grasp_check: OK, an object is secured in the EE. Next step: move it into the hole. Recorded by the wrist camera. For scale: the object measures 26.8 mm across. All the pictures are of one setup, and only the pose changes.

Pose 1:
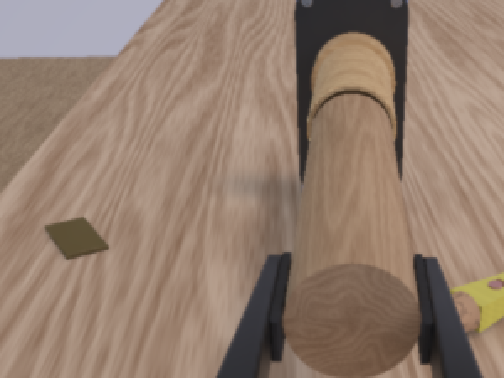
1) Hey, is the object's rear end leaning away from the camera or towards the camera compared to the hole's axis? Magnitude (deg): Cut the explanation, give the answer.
towards, 1°
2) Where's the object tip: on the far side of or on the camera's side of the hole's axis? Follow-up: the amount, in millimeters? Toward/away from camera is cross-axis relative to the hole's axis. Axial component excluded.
0 mm
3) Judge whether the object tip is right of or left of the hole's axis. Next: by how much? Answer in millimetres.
0 mm
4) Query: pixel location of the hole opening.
(351, 129)
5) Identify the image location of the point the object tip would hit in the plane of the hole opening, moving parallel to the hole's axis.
(351, 129)
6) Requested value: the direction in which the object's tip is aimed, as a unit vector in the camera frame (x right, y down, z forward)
[0.00, -0.49, 0.87]

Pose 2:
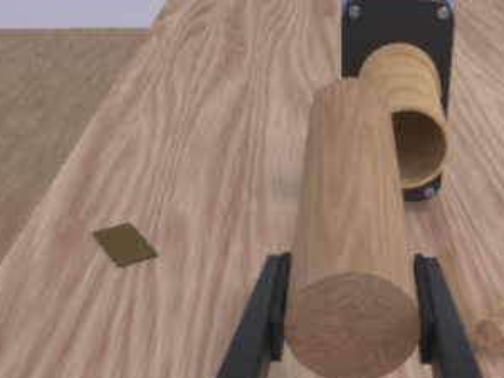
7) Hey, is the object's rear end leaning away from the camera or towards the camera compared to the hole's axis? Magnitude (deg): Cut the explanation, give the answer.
away, 1°
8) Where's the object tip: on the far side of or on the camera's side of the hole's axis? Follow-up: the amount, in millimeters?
camera's side, 14 mm
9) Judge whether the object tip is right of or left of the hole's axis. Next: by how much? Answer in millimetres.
left, 19 mm
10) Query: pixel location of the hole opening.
(406, 148)
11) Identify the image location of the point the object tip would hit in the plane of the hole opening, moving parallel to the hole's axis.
(350, 112)
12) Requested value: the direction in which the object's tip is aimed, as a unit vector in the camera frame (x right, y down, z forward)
[-0.01, -0.55, 0.84]

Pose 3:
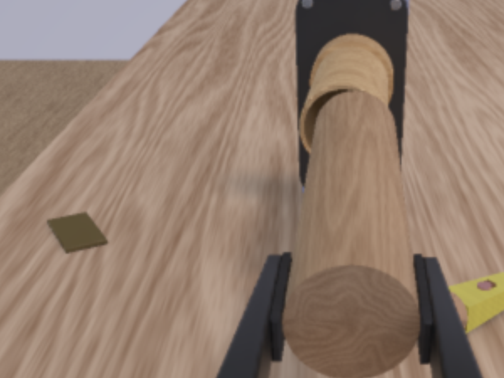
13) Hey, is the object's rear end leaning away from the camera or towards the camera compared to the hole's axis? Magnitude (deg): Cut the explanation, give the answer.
0°
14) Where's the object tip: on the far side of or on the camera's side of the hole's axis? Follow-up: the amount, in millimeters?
camera's side, 2 mm
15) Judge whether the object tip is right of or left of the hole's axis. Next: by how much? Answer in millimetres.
right, 4 mm
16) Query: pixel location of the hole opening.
(343, 128)
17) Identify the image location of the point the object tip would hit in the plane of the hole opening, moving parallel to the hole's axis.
(355, 125)
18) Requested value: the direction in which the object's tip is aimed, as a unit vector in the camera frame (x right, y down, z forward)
[0.01, -0.50, 0.86]

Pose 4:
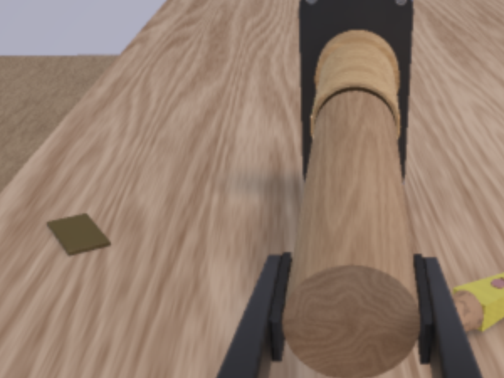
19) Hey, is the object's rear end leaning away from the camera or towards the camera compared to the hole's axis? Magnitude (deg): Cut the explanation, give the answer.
0°
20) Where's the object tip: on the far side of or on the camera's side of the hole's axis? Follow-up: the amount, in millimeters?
0 mm
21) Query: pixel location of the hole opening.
(355, 126)
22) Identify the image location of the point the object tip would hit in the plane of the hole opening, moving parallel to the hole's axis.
(355, 127)
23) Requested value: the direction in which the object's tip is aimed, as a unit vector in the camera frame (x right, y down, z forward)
[0.01, -0.50, 0.86]

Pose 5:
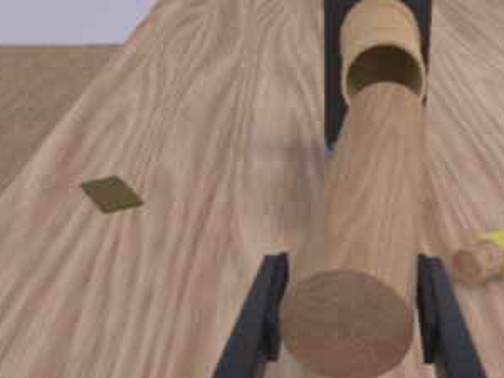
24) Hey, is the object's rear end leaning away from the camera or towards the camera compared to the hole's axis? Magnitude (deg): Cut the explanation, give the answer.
away, 1°
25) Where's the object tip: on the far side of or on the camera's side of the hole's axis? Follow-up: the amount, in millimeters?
far side, 6 mm
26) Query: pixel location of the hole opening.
(384, 83)
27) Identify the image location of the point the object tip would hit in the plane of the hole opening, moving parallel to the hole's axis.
(384, 100)
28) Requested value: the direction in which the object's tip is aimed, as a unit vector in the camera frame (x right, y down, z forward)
[0.11, -0.53, 0.84]

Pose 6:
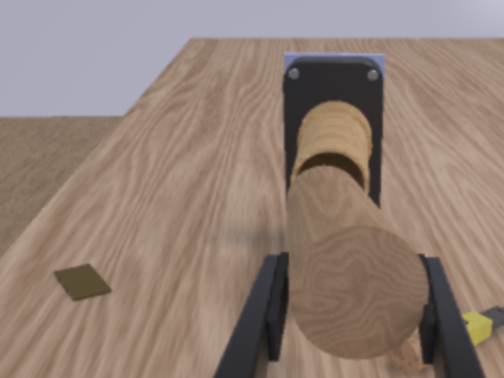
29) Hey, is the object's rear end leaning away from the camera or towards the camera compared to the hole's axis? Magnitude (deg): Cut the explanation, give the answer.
towards, 12°
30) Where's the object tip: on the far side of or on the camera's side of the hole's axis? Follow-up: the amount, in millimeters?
camera's side, 3 mm
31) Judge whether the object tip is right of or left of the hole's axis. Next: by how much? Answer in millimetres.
left, 1 mm
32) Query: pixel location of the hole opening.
(329, 186)
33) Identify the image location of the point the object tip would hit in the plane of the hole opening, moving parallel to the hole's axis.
(327, 178)
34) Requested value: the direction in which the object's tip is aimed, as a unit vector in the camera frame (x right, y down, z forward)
[-0.09, -0.25, 0.96]
